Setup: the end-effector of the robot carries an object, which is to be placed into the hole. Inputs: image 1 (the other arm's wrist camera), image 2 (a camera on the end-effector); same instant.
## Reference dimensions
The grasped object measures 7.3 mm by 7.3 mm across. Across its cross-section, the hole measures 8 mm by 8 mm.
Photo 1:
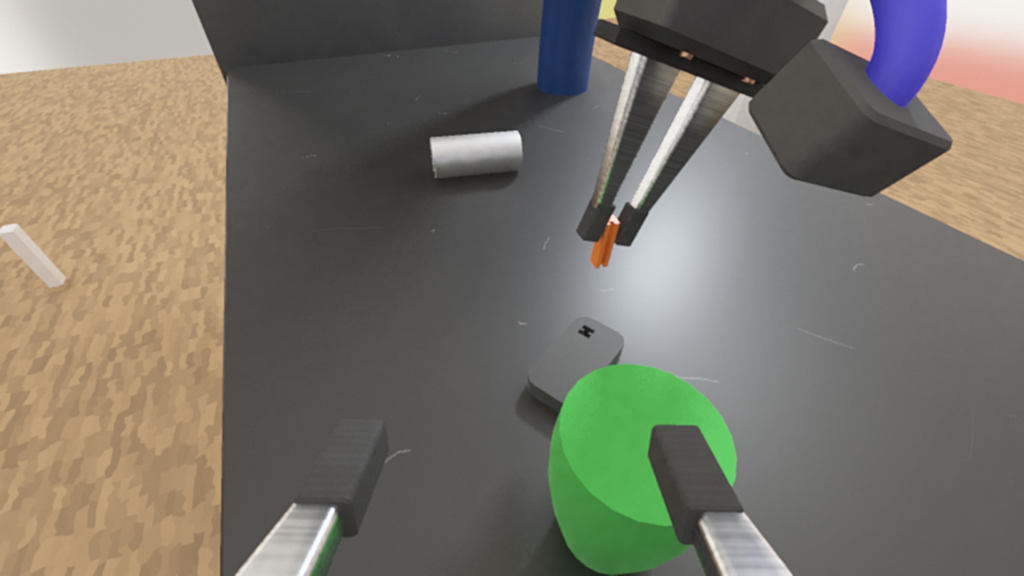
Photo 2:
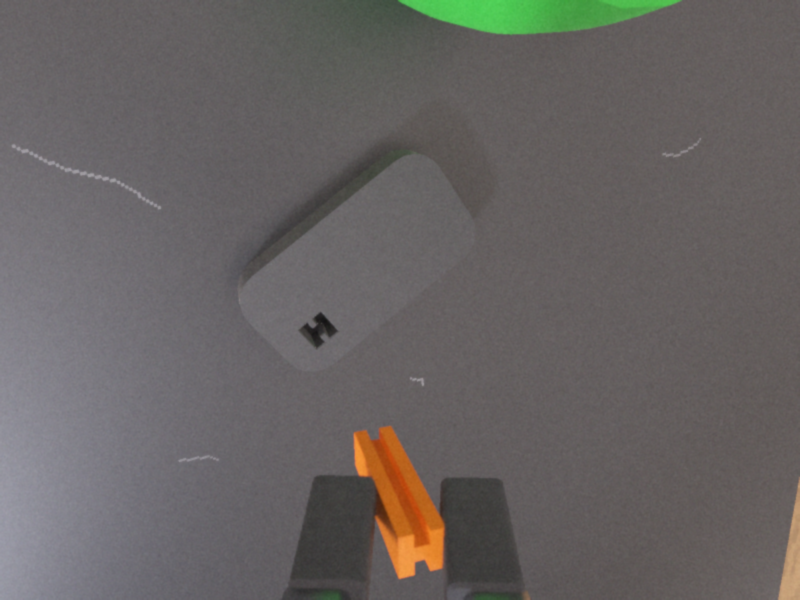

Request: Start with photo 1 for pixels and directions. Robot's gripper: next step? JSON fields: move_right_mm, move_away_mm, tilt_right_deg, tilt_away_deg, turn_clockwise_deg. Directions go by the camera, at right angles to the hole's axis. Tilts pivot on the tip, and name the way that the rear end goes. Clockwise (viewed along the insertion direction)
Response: {"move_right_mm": 0.7, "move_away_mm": 0.0, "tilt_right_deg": -2, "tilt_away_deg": 2, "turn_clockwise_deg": -35}
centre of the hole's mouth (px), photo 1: [586, 331]
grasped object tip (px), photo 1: [598, 263]
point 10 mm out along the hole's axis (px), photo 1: [588, 320]
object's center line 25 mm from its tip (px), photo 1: [608, 226]
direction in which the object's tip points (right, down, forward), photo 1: [-0.05, 0.71, 0.71]
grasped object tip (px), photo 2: [373, 445]
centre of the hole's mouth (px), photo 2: [318, 330]
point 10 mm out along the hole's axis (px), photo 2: [325, 345]
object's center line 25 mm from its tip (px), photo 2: [413, 533]
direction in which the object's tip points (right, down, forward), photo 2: [-0.29, -0.30, 0.91]
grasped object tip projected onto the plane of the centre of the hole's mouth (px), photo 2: [320, 331]
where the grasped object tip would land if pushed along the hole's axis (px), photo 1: [585, 331]
